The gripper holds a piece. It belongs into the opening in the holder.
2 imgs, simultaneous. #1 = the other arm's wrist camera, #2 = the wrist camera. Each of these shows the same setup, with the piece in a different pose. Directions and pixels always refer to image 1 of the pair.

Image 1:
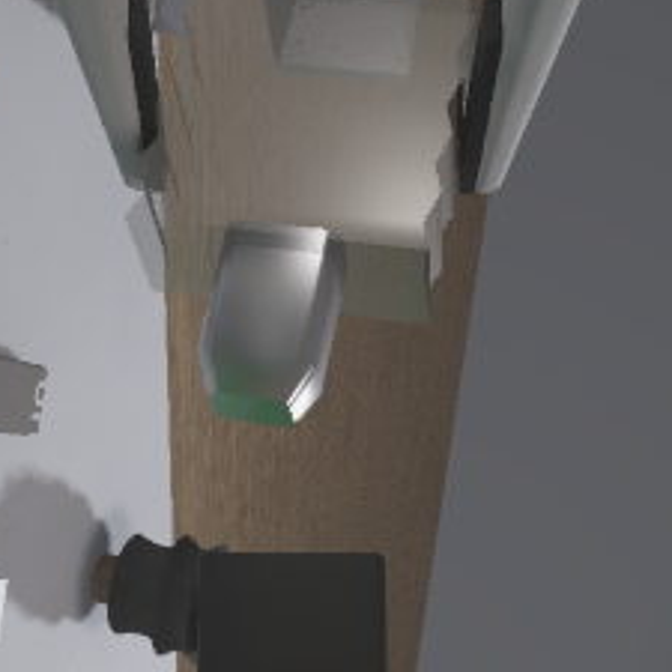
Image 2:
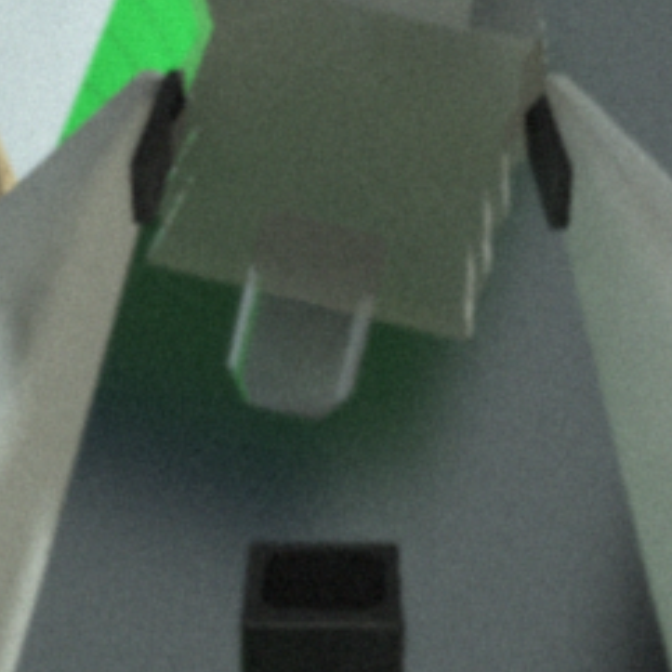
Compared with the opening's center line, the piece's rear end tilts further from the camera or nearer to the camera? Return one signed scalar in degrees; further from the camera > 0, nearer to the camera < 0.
-3
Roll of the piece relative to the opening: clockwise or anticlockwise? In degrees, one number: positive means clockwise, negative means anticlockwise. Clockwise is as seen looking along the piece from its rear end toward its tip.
+6
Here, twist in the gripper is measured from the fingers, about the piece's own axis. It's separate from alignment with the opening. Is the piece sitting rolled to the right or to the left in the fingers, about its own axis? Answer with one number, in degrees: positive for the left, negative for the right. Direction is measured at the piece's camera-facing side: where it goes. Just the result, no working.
+7
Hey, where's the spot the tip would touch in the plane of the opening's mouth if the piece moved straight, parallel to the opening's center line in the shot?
[250, 595]

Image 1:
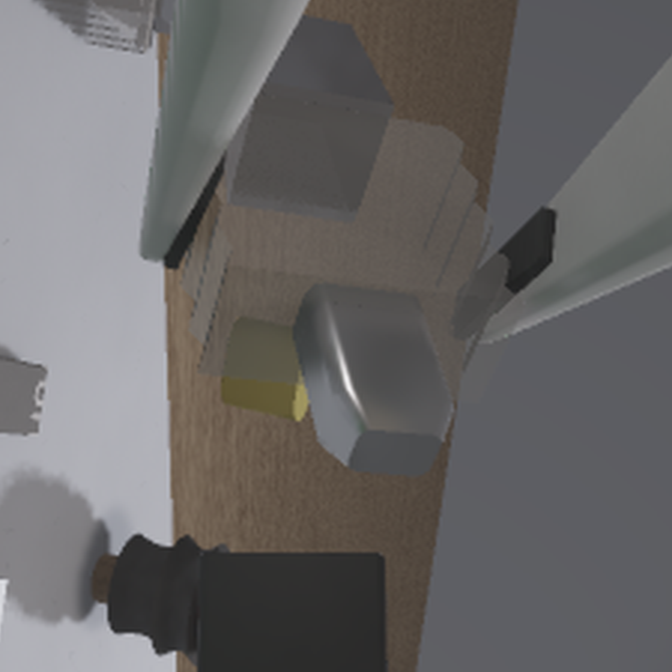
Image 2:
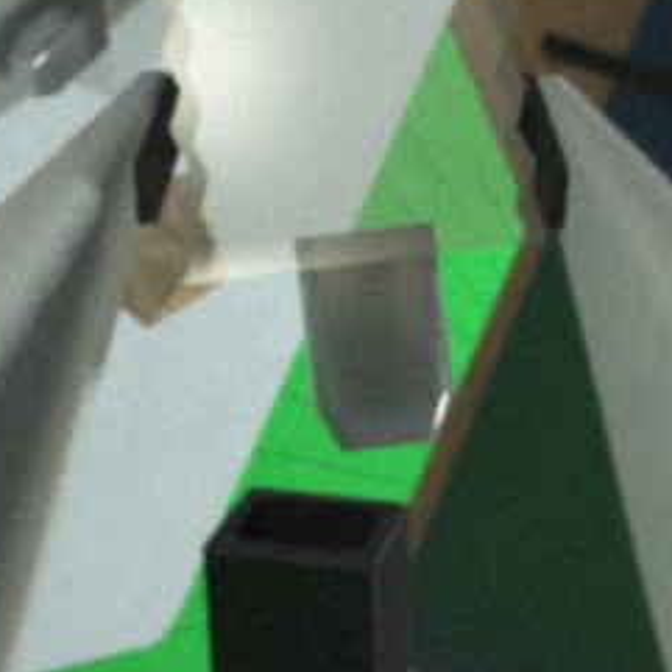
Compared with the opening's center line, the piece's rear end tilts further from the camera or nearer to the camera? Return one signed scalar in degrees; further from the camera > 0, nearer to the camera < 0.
+15
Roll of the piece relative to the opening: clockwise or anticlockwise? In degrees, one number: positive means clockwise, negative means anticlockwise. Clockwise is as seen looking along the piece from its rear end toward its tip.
-17
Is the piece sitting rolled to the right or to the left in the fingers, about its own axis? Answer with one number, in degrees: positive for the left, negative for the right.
+2
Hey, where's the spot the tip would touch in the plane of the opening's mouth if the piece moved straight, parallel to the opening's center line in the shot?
[397, 560]

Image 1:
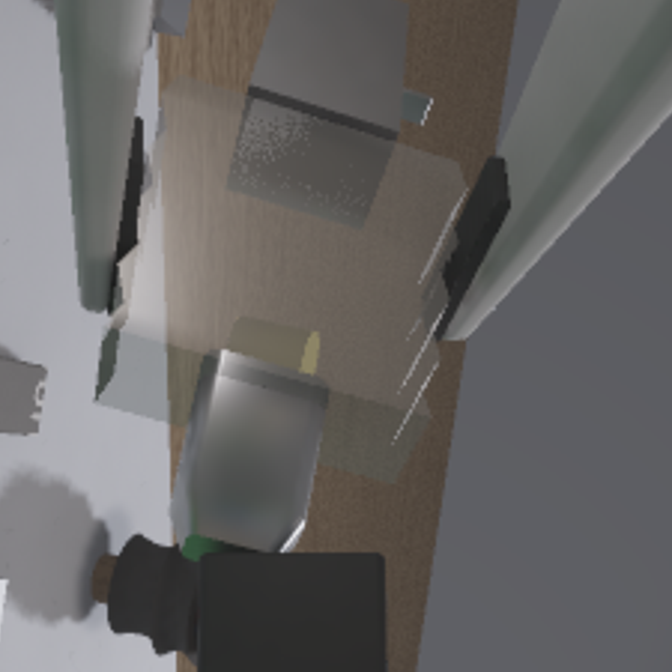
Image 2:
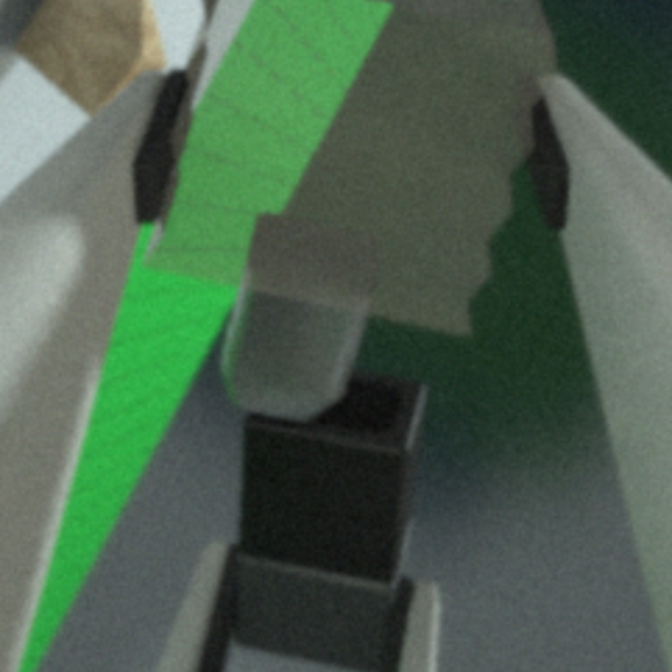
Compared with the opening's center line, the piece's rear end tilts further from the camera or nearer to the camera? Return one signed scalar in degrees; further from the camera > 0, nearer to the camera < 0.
+3
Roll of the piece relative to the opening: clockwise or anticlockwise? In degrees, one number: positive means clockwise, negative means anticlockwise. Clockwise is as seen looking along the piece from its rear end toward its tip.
-12
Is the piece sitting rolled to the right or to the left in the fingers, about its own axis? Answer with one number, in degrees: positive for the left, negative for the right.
0
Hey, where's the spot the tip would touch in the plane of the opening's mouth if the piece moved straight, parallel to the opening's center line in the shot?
[228, 565]

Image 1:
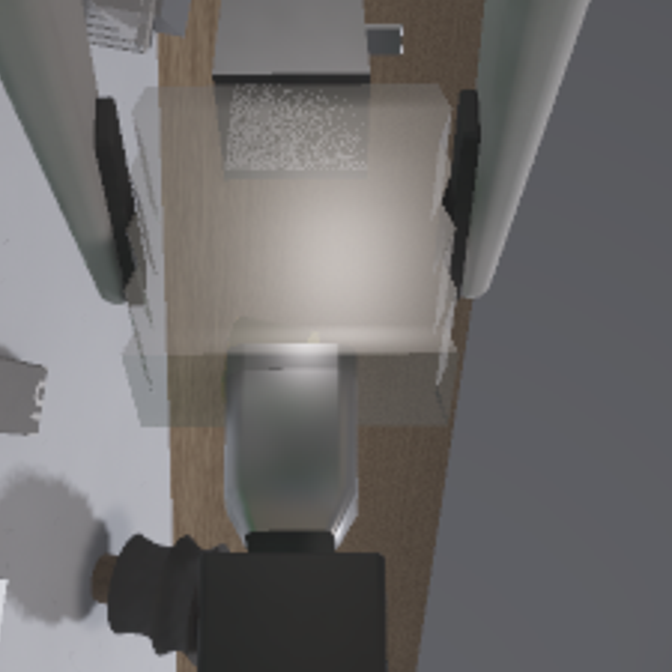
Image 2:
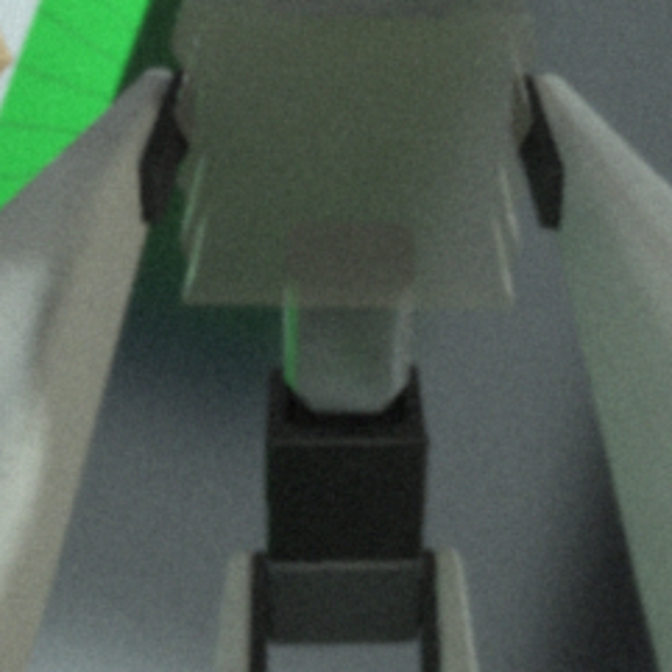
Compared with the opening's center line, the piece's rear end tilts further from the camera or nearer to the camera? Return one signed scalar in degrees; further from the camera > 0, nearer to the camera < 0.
0
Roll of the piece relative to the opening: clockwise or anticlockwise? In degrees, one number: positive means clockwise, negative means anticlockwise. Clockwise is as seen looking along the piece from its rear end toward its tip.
+2
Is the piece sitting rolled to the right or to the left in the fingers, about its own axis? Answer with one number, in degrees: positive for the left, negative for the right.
0
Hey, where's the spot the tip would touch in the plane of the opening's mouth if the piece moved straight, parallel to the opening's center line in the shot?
[291, 569]

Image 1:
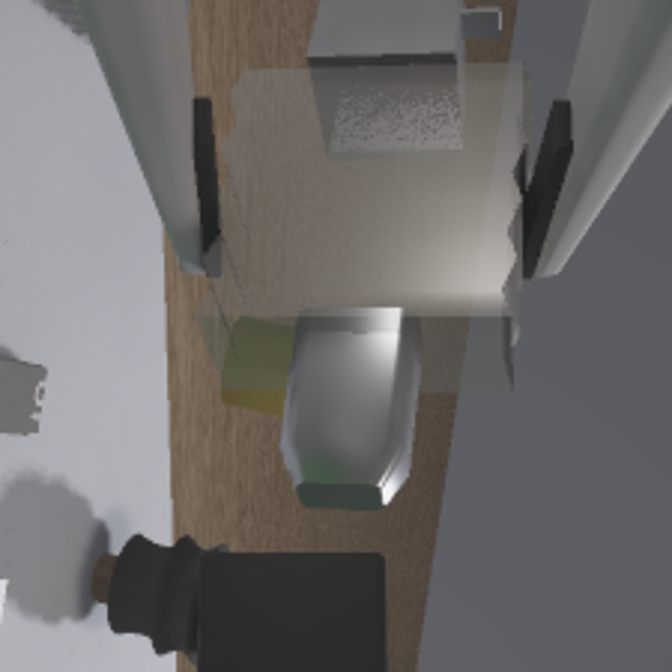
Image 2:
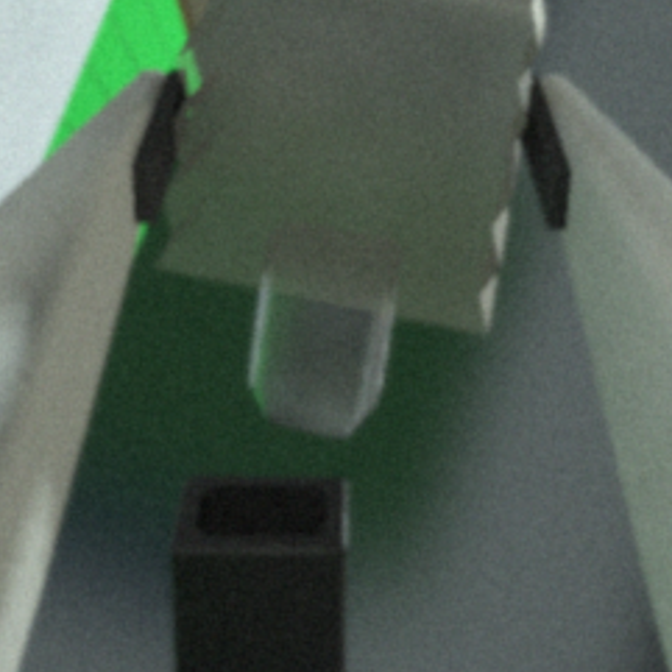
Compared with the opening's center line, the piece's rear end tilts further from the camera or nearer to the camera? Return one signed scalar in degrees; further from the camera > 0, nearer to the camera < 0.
0
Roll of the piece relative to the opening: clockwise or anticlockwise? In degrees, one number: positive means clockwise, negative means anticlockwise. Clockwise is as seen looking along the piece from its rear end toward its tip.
+10
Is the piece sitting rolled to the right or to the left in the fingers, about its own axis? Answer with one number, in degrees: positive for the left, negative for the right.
+10
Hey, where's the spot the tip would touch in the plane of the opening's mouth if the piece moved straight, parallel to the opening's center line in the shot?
[341, 586]

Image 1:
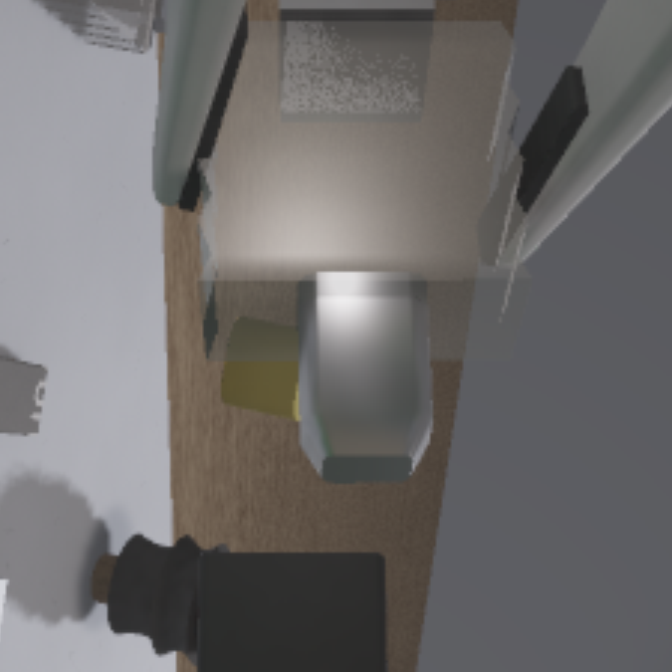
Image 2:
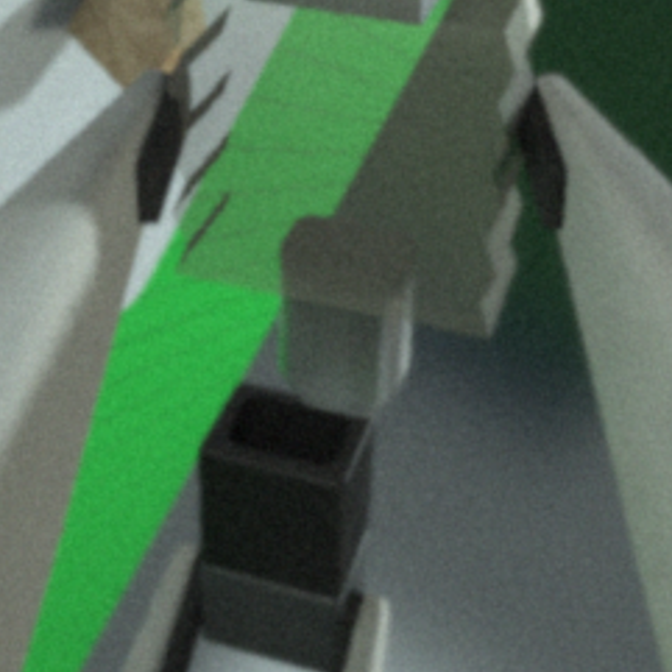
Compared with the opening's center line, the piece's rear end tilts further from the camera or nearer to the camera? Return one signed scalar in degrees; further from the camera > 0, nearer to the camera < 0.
0
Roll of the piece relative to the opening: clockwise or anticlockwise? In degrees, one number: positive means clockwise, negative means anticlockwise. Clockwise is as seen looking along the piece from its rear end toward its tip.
0
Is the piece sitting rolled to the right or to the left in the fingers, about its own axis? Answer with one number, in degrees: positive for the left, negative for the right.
+17
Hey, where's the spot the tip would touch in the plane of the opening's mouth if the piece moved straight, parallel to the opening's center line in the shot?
[368, 563]
